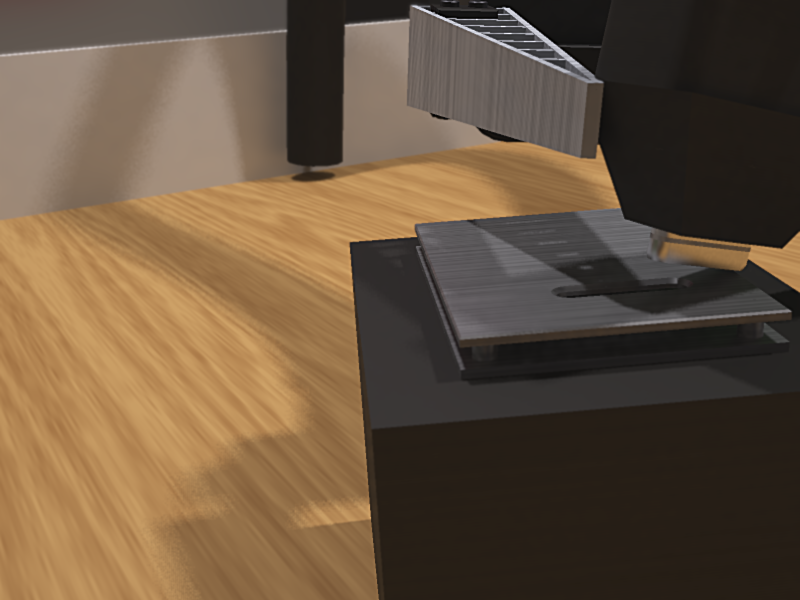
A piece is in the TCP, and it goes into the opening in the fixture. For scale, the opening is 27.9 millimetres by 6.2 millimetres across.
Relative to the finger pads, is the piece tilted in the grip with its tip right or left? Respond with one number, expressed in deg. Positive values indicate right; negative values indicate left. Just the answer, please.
-10
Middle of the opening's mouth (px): (622, 287)
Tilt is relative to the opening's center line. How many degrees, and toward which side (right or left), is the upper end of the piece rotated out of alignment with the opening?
12° to the right
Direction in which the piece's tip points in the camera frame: [-0.18, 0.96, 0.21]
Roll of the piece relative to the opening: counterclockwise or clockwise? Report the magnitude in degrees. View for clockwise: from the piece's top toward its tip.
24 degrees counterclockwise
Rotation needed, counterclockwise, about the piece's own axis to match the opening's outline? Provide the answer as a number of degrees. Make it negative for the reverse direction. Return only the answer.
-24
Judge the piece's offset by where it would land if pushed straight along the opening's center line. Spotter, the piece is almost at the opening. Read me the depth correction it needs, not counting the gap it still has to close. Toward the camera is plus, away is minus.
+6.2 mm
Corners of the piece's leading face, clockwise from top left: (643, 256), (728, 265), (746, 271), (660, 262)
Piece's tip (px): (695, 264)
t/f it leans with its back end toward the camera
false
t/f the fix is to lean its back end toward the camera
true
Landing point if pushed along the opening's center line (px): (695, 280)
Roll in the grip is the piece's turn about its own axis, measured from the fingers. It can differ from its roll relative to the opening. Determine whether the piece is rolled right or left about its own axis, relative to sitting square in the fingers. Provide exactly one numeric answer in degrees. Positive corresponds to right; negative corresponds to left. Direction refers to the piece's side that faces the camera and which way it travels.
+24
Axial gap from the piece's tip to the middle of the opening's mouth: 3.5 mm
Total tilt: 15 degrees
